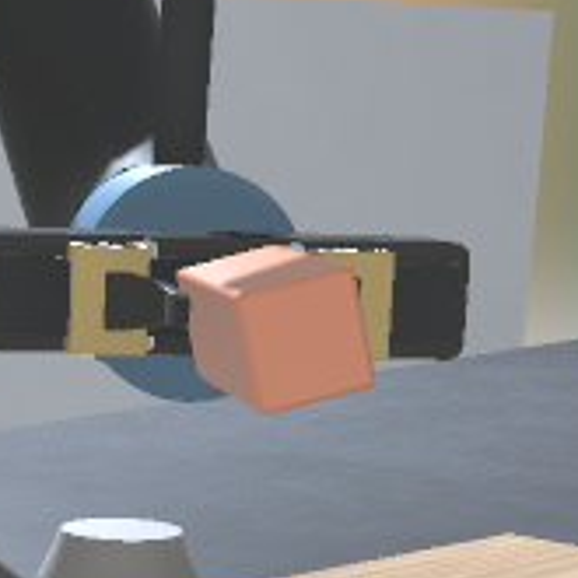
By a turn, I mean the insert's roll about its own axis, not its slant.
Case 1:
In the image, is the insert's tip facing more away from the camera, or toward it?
toward
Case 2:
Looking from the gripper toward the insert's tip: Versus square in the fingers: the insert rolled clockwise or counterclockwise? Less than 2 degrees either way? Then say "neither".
clockwise
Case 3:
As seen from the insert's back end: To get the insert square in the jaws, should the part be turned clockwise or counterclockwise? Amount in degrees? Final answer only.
15.4 degrees counterclockwise
